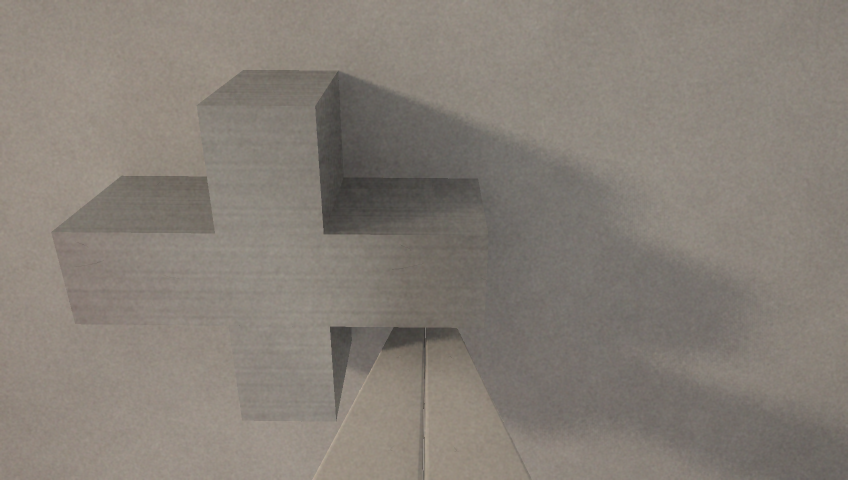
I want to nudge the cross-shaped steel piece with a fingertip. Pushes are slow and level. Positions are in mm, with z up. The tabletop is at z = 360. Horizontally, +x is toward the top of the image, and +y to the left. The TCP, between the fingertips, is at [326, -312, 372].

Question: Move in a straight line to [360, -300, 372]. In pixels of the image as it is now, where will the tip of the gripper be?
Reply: [368, 207]

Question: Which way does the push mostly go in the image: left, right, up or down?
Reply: up

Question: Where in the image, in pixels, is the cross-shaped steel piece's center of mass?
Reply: [289, 246]

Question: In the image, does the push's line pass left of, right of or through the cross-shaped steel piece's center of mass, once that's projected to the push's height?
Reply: Right of it

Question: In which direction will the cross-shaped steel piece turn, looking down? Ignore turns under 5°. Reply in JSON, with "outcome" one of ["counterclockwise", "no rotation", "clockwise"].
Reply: {"outcome": "counterclockwise"}
